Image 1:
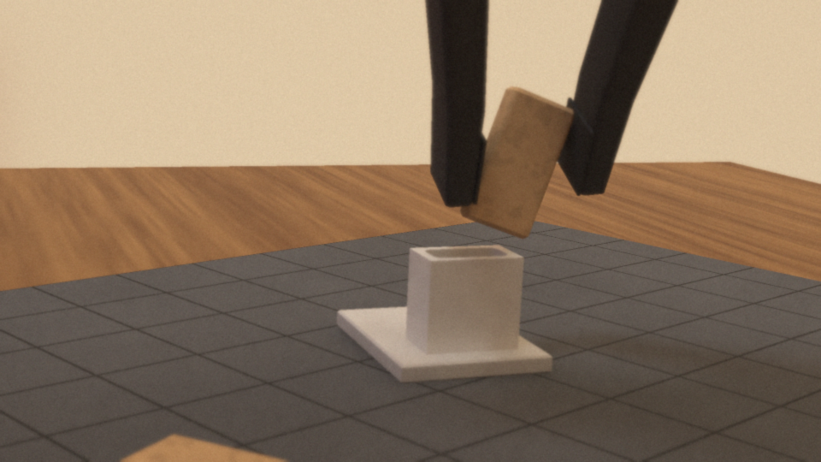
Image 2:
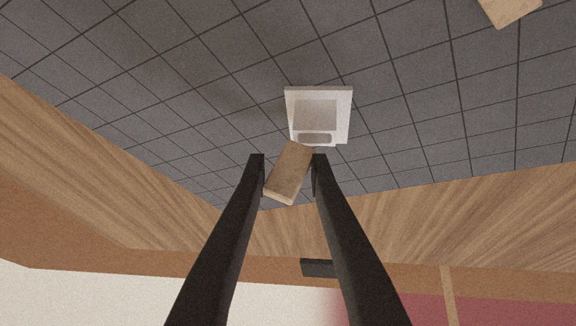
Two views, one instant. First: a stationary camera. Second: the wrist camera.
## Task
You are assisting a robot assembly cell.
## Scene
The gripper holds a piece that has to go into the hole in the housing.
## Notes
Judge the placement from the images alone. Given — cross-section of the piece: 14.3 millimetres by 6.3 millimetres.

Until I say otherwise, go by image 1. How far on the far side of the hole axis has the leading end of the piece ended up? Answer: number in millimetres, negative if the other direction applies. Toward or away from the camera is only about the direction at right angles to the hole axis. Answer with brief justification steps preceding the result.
Image 1: leading end at (492, 227), hole at (466, 252)
Image 2: leading end at (302, 146), hole at (314, 138)
Let g be the gap along the axis, d the offset away from image 1's camera, and s the offset to the right in image 1
s ≈ 5.0 mm
In image 1 it looks 5.4 mm out along the axis: 0.98 g + 0.21 d = 5.4
In image 2 it looks 4.2 mm out along the axis: 0.8 g + 0.56 d - 0.22 s = 4.2
Solving: g = 5.0 mm, d = 2.3 mm
Final answer: 2.3

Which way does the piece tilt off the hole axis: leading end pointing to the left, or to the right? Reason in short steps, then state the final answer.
Leading end at (492, 227)
20 mm back along its center line: (527, 135)
If it were straight, that would be at (498, 130)
The difference has a component of 29.9 px to the right
At about 4.96 px/mm, that's 29.9 / 4.96 = 6.0 mm
Its rear end leans asin(6.0 / 20) = 17° that way, so its leading end points to the left
Final answer: left

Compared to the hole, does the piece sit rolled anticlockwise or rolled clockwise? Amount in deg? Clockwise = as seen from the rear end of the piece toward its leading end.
clockwise, 5°

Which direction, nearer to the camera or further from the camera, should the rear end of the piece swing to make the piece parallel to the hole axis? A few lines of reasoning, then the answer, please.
If it were straight, the piece would be seen about 79° from end-on
It's seen about 89° from end-on
Its rear end leans 89 - 79 = 10° further from the camera, so its leading end points nearer to the camera
Final answer: nearer

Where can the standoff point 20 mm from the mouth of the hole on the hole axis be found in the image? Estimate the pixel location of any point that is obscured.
(471, 154)

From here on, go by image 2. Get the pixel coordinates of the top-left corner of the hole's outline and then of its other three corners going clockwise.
(296, 132), (332, 133), (331, 143), (297, 143)

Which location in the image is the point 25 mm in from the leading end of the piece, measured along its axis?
(279, 191)

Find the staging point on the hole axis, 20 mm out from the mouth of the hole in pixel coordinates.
(312, 175)

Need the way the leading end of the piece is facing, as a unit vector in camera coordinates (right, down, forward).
[0.41, -0.79, 0.45]

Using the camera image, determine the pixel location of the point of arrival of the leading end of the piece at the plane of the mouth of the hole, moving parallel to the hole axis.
(302, 138)

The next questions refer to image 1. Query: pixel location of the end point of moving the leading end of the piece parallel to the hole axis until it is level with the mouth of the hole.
(491, 251)

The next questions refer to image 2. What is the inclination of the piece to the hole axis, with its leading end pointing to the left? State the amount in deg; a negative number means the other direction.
-20

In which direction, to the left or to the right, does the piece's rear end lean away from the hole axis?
left
